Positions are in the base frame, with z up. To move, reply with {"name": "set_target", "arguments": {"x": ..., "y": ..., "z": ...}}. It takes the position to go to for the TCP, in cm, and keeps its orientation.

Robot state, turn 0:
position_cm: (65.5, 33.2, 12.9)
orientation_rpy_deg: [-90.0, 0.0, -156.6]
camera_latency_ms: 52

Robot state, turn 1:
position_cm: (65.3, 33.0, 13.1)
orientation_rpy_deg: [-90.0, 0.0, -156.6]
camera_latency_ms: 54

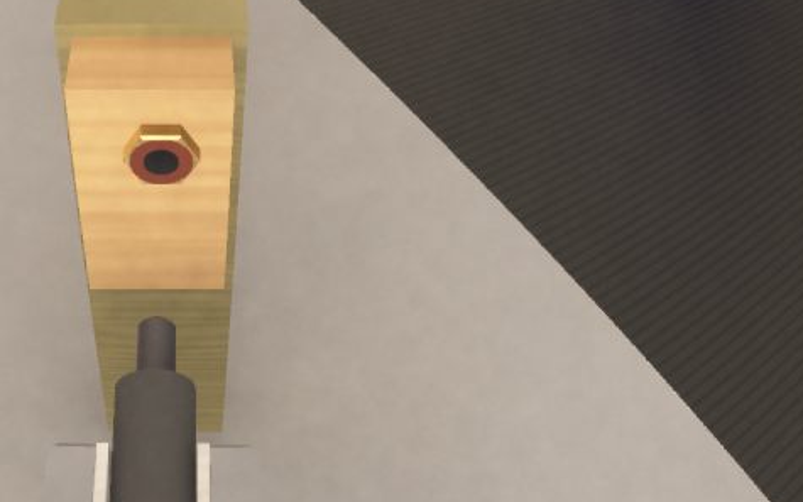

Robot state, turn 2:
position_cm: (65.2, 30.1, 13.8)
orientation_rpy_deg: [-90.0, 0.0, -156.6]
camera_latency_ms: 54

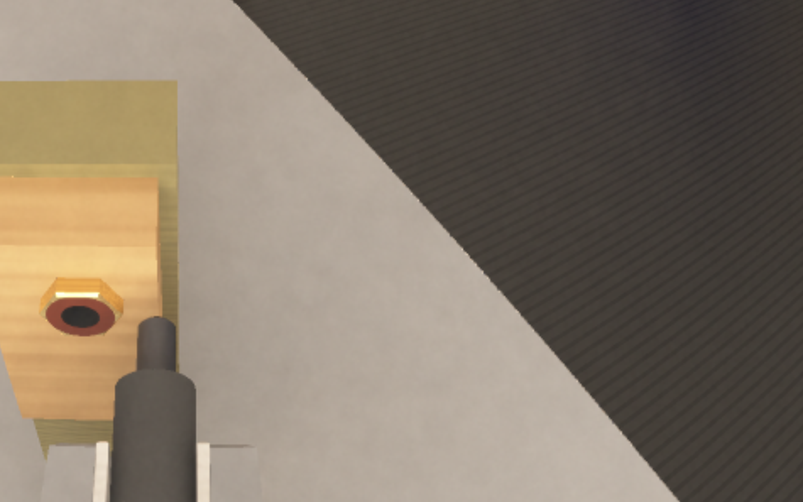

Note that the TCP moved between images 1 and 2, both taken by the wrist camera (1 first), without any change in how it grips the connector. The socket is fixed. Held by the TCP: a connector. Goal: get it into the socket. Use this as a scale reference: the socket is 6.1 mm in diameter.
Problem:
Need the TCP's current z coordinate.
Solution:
13.8

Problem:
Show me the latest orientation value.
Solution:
[-90.0, 0.0, -156.6]
